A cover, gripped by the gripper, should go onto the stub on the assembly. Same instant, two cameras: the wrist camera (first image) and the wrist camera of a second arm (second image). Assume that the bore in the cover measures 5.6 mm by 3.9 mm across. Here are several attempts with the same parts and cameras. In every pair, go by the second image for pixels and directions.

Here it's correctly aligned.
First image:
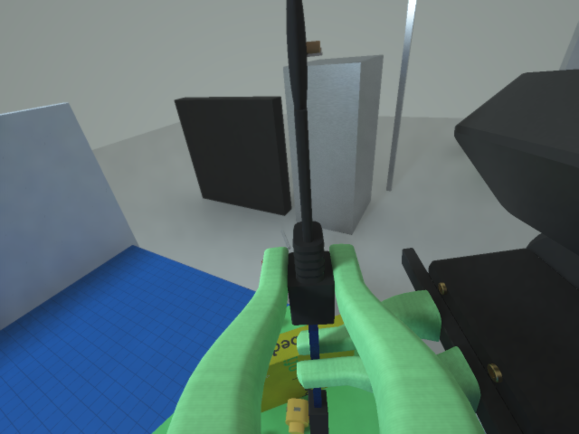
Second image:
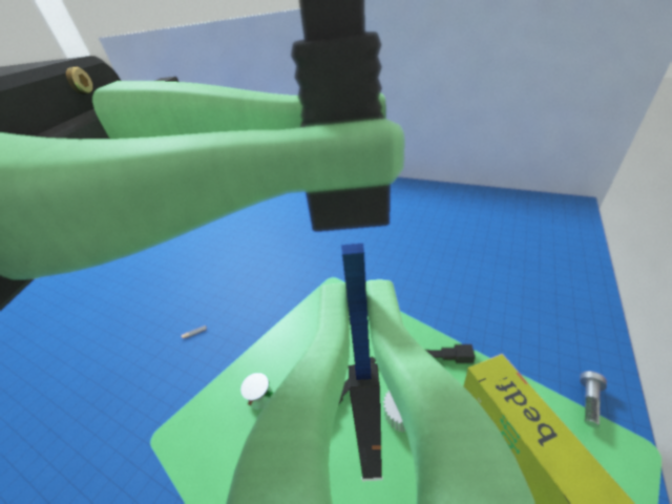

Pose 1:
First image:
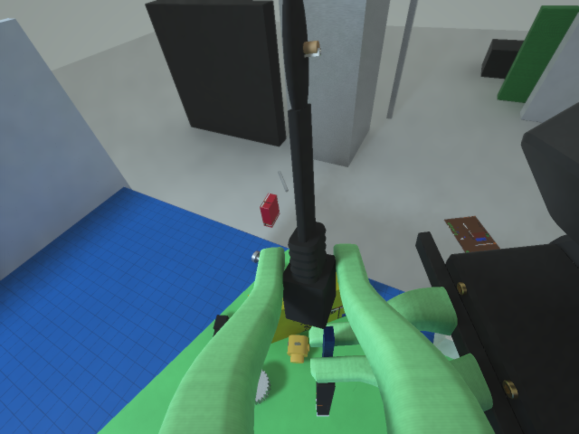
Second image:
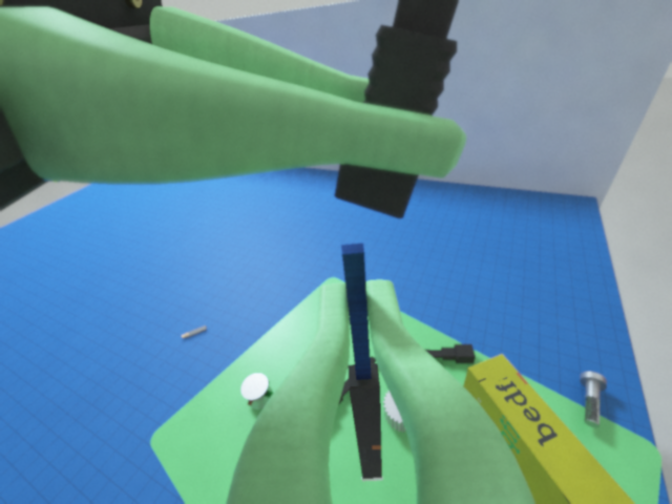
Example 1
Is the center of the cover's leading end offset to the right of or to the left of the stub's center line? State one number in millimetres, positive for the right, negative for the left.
6
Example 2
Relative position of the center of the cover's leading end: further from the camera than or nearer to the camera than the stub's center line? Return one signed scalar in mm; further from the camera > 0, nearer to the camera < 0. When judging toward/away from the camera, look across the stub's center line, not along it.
6
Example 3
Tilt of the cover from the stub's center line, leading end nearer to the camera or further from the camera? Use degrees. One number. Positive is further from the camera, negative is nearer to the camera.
-2
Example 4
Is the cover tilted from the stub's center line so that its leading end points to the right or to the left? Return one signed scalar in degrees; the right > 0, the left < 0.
-15
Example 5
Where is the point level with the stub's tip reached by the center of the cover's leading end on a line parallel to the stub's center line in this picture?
(375, 231)
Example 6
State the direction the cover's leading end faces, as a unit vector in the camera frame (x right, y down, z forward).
[-0.17, 0.77, 0.61]

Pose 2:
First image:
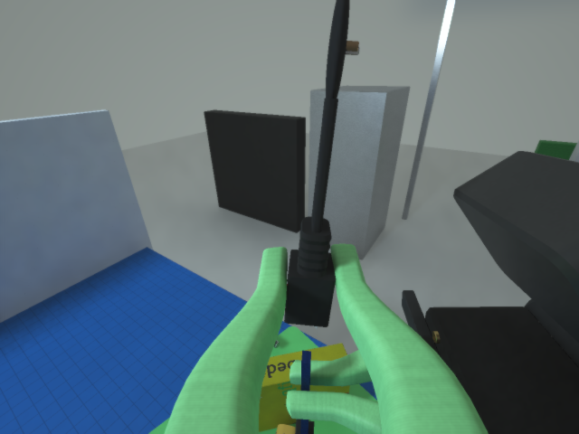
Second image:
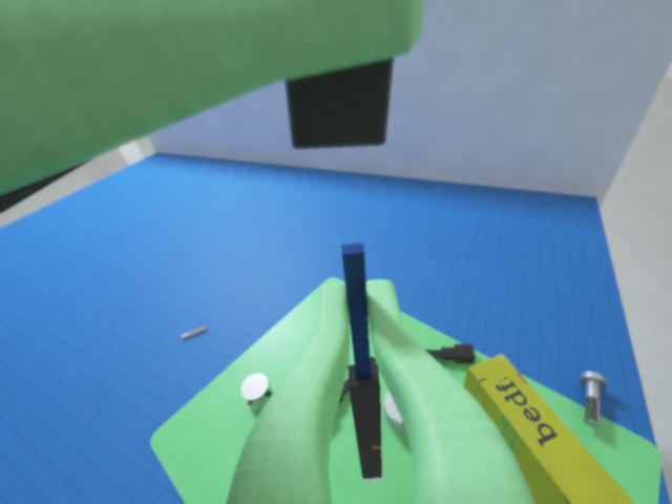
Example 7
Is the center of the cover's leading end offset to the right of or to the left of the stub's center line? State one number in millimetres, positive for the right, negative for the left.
-1
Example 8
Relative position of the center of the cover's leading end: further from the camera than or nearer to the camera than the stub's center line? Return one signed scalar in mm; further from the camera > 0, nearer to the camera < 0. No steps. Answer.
0
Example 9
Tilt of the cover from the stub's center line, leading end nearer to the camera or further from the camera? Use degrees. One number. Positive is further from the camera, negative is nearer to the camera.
4
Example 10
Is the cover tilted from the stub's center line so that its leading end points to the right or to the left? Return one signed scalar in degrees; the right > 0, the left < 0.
-5
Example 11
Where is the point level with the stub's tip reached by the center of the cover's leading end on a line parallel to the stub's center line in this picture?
(347, 247)
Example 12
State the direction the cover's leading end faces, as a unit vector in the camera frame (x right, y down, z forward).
[0.01, 0.73, 0.69]

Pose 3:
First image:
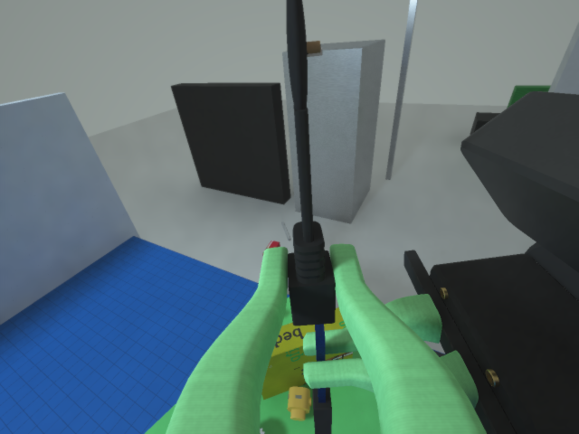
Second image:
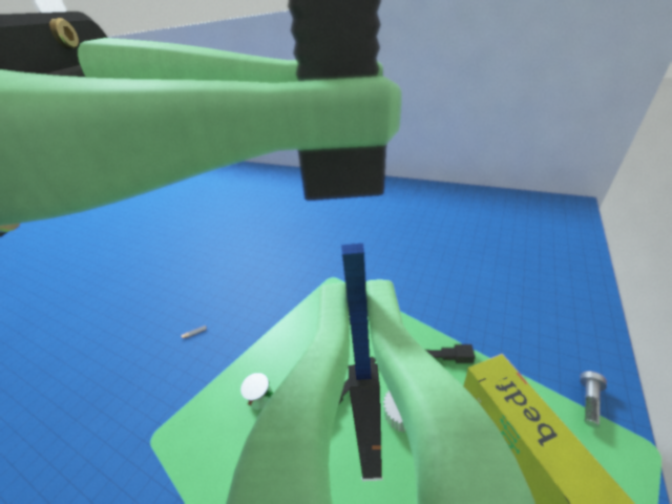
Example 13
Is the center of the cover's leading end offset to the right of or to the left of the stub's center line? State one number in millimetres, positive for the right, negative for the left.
-1
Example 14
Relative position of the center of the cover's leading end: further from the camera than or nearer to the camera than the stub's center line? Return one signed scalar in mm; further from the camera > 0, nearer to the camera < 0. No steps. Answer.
2
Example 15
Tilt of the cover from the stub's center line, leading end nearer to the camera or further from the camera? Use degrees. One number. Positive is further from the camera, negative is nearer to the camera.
0
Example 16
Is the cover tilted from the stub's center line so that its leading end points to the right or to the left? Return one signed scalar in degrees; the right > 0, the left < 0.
-3
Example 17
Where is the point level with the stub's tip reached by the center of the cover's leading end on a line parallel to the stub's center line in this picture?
(347, 242)
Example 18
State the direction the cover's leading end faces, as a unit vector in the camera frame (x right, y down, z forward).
[0.05, 0.78, 0.63]

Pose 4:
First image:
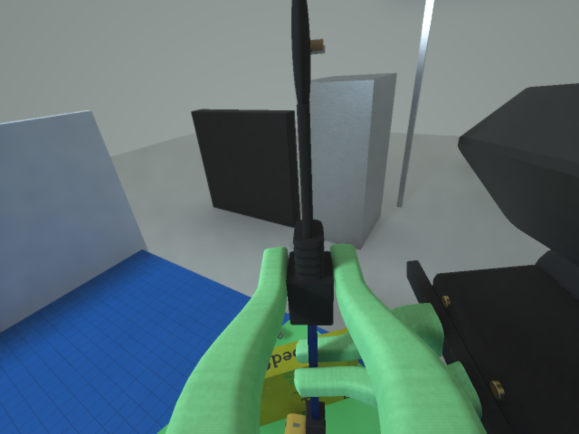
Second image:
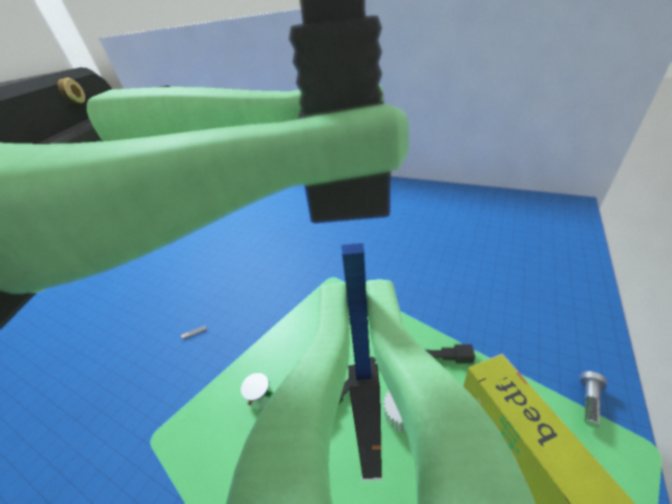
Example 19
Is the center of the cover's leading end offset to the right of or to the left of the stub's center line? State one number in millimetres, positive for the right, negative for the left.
0
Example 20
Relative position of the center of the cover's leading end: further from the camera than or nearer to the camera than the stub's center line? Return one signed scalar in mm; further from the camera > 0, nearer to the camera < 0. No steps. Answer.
0
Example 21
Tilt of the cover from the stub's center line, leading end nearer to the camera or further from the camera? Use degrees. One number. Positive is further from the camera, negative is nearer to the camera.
0
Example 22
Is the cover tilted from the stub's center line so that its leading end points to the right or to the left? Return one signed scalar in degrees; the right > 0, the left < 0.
0
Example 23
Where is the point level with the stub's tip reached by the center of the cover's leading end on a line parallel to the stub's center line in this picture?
(352, 248)
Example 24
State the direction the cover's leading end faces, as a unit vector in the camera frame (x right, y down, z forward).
[0.10, 0.77, 0.63]
